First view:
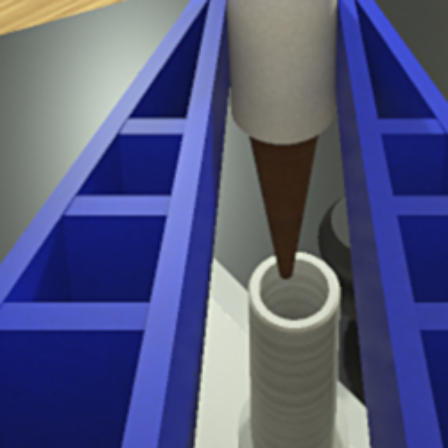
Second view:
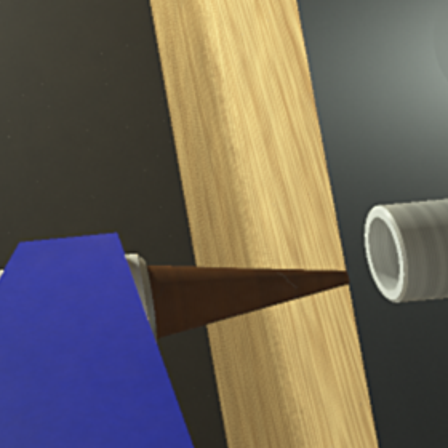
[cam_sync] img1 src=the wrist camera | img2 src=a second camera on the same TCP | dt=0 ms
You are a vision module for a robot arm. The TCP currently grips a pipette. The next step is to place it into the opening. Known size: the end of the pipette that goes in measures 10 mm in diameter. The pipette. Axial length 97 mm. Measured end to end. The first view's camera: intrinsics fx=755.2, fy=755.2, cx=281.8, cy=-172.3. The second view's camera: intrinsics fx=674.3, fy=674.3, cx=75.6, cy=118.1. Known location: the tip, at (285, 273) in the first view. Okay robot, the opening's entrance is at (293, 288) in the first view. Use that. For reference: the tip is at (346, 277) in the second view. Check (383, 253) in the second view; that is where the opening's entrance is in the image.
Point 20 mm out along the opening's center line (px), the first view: (294, 175)
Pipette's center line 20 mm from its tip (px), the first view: (284, 158)
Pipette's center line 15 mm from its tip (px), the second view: (238, 290)
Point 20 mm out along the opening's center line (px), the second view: (241, 266)
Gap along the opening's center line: 6.4 mm
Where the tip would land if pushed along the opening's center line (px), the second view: (393, 273)
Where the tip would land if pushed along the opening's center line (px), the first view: (285, 308)
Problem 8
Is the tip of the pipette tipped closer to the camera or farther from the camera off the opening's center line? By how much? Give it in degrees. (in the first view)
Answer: 2° farther
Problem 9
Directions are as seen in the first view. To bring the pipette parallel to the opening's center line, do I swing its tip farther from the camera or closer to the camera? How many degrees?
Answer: 2° closer
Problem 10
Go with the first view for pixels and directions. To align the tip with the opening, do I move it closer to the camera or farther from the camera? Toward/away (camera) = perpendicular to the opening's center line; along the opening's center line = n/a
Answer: Farther
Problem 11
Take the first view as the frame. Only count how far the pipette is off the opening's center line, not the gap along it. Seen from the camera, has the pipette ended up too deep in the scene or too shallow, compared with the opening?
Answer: Too shallow
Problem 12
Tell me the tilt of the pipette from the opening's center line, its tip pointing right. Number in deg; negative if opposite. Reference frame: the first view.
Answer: 1
